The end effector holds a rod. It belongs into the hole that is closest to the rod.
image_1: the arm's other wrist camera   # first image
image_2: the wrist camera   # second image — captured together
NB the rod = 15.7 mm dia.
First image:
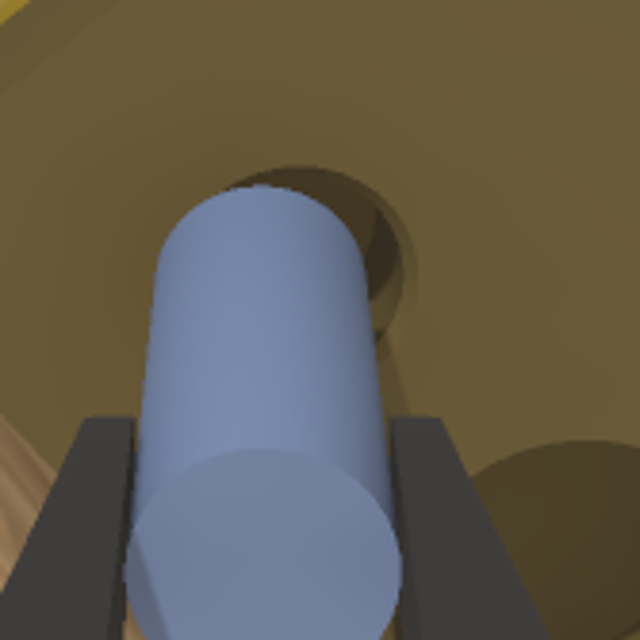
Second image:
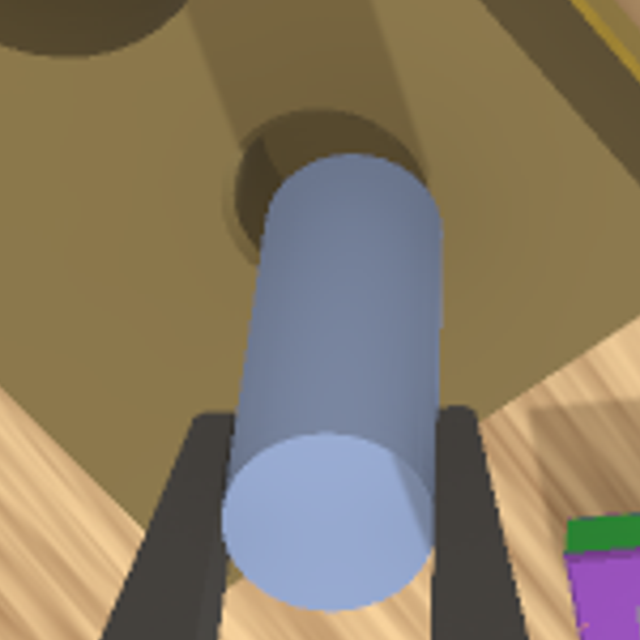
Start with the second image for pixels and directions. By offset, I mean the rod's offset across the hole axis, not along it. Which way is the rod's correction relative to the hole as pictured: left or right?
Left
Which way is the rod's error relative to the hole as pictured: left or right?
Right
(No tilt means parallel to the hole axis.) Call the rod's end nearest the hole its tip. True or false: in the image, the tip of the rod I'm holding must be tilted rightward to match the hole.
True
